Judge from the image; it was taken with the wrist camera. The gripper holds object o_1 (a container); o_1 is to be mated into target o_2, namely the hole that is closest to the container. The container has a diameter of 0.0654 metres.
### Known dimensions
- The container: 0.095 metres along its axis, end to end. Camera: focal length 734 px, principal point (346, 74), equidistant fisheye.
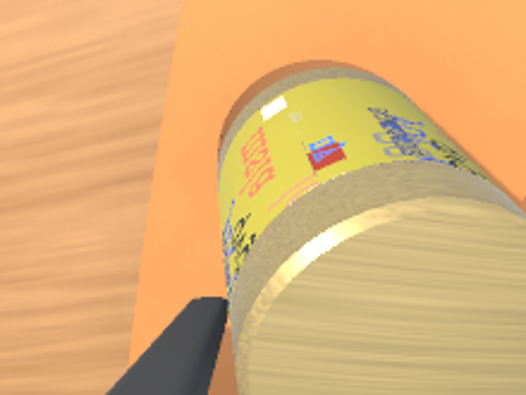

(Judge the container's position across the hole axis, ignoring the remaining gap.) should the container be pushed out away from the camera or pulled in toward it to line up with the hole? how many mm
pushed out away from the camera, 2 mm

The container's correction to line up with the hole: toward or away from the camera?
Away

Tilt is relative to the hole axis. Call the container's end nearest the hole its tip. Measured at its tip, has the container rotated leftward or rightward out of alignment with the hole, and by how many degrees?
Leftward, 15°

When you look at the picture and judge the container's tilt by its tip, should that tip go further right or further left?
The tip should go further right.

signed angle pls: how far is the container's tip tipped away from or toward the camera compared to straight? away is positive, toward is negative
+4°

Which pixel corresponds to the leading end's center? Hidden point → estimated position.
(327, 173)

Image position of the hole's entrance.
(323, 165)

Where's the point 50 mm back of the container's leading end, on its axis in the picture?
(364, 251)

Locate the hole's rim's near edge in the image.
(350, 63)

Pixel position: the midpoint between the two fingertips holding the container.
(396, 311)

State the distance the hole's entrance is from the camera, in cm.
22.7 cm

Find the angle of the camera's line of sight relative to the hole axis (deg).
22°

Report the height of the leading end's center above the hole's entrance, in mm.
9 mm

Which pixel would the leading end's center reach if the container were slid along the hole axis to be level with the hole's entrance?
(330, 162)
